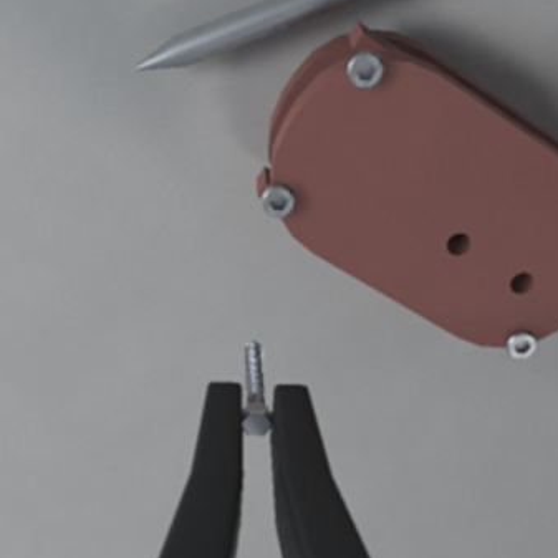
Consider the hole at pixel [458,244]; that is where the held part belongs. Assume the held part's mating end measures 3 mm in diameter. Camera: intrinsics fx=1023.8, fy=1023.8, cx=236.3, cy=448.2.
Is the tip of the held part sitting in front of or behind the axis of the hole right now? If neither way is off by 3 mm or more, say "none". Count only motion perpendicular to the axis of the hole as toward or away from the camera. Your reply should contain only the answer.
none
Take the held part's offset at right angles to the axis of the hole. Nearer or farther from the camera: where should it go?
nearer
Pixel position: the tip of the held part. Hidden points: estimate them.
x=253, y=348
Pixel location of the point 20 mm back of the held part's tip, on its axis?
x=256, y=410
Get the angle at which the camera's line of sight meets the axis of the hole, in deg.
26.7°
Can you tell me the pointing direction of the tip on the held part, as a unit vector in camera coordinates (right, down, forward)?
[-0.01, -0.58, 0.82]
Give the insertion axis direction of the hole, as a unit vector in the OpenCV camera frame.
[-0.01, -0.58, 0.82]
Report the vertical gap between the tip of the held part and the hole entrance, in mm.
16.4 mm
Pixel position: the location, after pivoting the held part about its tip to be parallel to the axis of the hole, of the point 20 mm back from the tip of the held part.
x=256, y=410
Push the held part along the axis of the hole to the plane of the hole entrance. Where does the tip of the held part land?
x=251, y=304
